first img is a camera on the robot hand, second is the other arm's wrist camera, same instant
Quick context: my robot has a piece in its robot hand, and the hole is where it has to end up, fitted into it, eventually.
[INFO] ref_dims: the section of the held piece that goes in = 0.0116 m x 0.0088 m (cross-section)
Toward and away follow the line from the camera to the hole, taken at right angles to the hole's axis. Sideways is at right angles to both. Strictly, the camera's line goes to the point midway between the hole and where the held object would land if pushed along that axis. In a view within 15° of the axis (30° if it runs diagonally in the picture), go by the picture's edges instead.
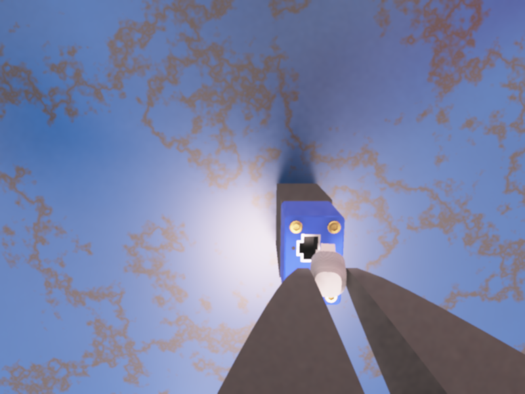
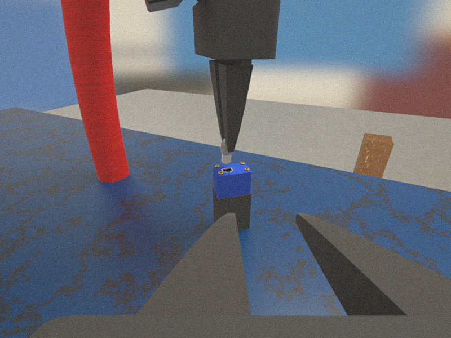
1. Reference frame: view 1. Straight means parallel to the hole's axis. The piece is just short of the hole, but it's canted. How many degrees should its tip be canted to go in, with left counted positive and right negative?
+9°

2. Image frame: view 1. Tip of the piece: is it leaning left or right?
Right.

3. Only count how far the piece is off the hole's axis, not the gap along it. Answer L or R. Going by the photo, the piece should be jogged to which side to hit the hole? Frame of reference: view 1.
L

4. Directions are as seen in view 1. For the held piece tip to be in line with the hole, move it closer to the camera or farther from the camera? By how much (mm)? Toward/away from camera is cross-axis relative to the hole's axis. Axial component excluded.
Closer, 3 mm

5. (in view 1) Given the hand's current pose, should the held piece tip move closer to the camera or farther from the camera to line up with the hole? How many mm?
Closer, 3 mm
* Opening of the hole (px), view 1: (310,248)
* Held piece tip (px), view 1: (327,255)
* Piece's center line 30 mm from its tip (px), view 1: (327,281)
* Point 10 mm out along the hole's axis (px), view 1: (313,255)
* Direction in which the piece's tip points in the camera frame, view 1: [0.16, -0.20, 0.97]
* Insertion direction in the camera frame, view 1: [0.00, -0.20, 0.98]
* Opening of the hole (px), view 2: (227,169)
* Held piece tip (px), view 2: (226,161)
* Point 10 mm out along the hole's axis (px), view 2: (227,163)
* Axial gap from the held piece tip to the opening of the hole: 9 mm
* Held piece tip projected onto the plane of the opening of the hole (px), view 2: (226,167)
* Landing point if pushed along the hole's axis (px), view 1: (324,248)

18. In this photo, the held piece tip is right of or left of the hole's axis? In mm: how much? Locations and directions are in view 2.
Left, 2 mm

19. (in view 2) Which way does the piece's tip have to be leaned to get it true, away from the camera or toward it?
Toward

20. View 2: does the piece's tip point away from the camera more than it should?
yes
